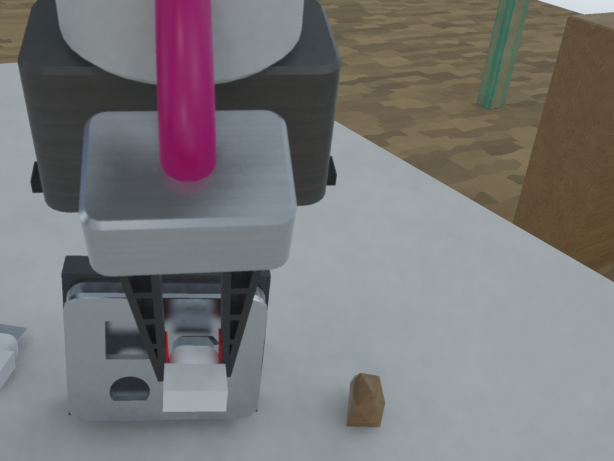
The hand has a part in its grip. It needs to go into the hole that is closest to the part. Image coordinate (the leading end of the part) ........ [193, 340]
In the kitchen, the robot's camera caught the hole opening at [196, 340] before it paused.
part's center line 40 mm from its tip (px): [195, 392]
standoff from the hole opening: 3.7 mm
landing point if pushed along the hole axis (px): [193, 335]
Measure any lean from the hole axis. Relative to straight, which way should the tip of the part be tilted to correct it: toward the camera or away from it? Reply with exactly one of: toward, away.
toward
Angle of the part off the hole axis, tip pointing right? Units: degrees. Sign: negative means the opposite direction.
0
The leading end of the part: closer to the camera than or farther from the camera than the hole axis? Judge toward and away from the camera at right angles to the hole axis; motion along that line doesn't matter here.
closer
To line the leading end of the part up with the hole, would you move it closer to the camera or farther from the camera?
farther
